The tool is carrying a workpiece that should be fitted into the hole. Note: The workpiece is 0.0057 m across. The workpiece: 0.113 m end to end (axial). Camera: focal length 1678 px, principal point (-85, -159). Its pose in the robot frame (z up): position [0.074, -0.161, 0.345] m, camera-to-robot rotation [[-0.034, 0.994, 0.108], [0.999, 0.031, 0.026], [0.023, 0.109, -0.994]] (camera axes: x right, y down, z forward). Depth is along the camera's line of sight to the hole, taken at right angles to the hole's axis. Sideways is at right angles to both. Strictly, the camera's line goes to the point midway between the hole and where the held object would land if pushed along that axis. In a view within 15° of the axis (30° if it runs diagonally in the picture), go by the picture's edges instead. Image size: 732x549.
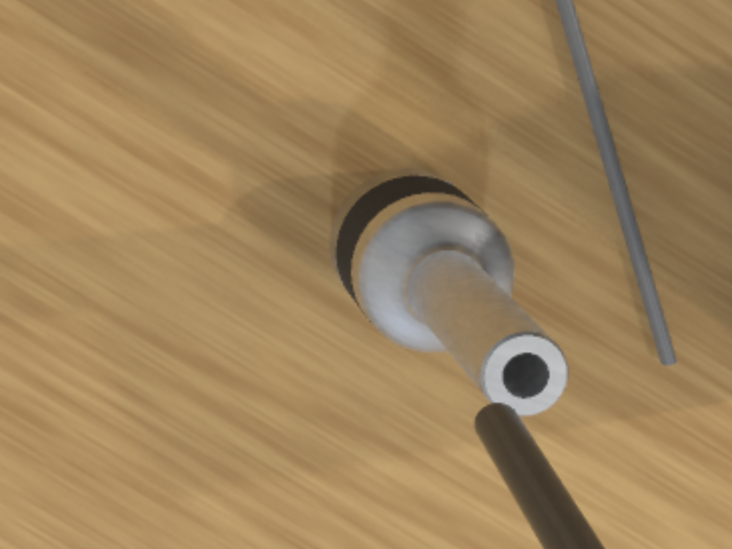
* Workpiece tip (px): (497, 424)
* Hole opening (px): (525, 375)
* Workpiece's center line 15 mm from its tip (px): (532, 482)
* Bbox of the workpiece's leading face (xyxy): [474, 402, 520, 446]
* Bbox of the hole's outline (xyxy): [502, 352, 549, 398]
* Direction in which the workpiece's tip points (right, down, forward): [0.07, -0.10, 0.99]
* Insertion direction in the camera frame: [-0.02, -0.11, 0.99]
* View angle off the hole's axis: 31°
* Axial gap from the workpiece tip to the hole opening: 11.5 mm
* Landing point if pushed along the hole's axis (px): (465, 385)

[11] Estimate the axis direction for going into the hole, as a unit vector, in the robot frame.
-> [0.00, 0.00, -1.00]

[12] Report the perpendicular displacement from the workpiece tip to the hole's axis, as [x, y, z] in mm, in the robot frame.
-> [-1.5, 7.9, 0.0]

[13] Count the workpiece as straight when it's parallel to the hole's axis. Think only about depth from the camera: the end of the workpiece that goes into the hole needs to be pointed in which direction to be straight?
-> Toward the camera

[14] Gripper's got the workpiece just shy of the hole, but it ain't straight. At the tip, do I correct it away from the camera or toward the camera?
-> Toward

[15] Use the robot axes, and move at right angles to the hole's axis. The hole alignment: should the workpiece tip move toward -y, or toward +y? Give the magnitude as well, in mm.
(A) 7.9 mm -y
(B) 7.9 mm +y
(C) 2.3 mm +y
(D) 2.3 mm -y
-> B

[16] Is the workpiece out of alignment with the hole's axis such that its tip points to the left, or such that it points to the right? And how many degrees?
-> 4° right

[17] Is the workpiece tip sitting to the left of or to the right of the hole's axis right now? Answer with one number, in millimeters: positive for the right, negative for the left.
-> -6.9
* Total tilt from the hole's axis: 5°
